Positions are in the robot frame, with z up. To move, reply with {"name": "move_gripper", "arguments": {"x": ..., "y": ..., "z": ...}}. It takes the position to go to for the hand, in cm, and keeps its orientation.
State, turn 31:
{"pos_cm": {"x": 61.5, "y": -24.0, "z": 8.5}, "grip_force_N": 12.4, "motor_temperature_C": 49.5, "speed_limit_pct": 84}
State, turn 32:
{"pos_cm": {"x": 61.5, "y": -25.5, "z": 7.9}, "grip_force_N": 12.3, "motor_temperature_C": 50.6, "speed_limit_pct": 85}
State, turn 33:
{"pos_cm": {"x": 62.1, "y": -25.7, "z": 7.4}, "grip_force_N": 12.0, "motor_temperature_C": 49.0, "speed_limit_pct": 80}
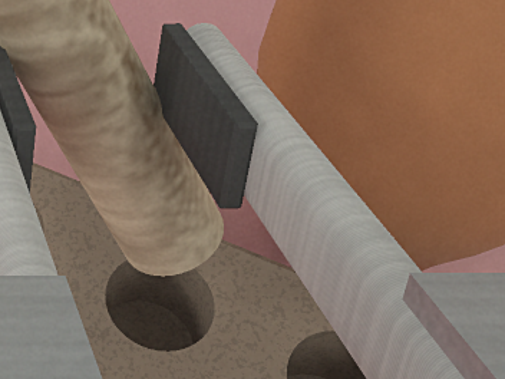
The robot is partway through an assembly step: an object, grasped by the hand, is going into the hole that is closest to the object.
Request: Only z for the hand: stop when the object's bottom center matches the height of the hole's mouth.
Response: {"name": "move_gripper", "arguments": {"x": 62.1, "y": -25.7, "z": 6.0}}
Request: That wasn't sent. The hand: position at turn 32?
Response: {"x": 61.5, "y": -25.5, "z": 7.9}
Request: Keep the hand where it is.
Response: {"name": "move_gripper", "arguments": {"x": 62.1, "y": -25.7, "z": 7.4}}
